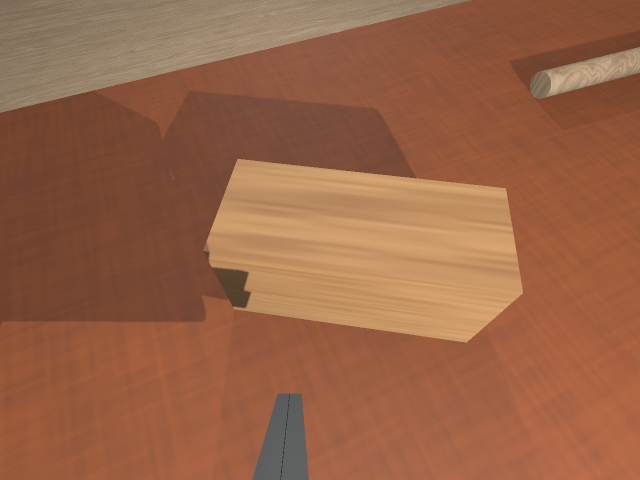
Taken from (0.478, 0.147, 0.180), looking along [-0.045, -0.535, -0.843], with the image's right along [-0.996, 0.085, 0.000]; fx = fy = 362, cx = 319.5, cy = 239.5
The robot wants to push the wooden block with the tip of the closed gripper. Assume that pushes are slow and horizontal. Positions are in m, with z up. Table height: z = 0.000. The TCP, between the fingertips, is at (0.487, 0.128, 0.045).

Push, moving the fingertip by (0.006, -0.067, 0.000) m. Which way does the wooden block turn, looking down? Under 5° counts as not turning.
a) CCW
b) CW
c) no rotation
b
